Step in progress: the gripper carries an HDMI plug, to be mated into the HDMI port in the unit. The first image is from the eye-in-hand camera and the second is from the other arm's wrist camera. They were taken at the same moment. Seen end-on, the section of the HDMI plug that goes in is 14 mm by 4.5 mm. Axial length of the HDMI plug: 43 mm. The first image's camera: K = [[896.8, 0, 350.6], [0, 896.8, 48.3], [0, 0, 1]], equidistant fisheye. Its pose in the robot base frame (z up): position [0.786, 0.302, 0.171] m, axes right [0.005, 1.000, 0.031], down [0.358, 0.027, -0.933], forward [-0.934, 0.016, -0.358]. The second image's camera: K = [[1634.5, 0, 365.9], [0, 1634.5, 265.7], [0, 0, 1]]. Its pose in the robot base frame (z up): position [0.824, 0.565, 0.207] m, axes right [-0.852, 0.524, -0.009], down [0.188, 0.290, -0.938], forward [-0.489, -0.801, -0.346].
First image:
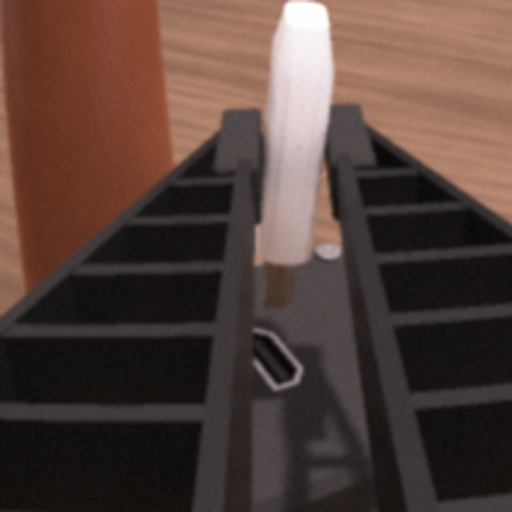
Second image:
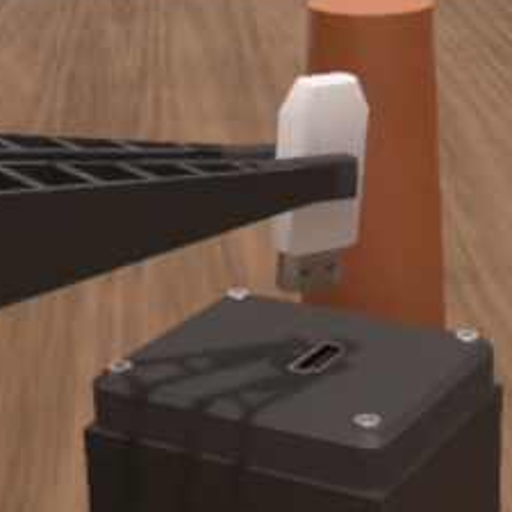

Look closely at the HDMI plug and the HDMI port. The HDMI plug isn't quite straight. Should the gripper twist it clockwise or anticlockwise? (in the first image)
anticlockwise

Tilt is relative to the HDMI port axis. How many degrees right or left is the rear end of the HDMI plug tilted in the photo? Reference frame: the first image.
5.5° right.

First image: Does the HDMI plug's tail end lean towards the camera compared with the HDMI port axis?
no

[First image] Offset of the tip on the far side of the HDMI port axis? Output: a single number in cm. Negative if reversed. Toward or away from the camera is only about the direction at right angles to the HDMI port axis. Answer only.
-0.29
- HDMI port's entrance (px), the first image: (270, 356)
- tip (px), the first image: (277, 284)
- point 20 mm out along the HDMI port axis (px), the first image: (268, 259)
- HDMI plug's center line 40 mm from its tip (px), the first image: (303, 38)
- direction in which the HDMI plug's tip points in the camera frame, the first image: [-0.12, 0.95, 0.30]
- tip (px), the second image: (310, 284)
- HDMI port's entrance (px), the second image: (319, 357)
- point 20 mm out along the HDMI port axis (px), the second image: (317, 267)
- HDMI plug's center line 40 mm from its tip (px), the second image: (325, 96)
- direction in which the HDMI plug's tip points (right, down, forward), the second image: [-0.09, 0.92, 0.39]
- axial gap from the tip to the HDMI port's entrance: 1.74 cm
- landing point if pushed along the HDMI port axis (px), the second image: (311, 363)
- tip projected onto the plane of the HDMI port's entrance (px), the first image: (279, 367)

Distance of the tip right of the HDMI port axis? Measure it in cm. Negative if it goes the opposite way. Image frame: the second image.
-0.16

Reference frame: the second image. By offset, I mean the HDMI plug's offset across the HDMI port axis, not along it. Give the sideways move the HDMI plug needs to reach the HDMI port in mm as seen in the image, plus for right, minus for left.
+1.6 mm

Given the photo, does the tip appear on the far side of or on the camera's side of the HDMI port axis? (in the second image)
camera's side

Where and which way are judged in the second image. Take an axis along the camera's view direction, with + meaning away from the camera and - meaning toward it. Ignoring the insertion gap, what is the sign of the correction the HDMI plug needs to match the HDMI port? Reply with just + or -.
+
